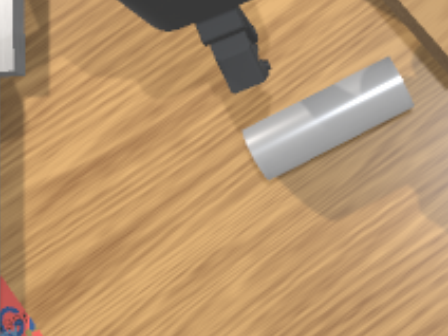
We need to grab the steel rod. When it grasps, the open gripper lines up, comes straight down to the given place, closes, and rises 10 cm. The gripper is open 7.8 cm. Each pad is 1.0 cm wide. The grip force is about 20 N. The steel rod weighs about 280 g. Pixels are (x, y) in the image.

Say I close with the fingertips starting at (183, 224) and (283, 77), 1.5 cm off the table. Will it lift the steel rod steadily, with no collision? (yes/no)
no
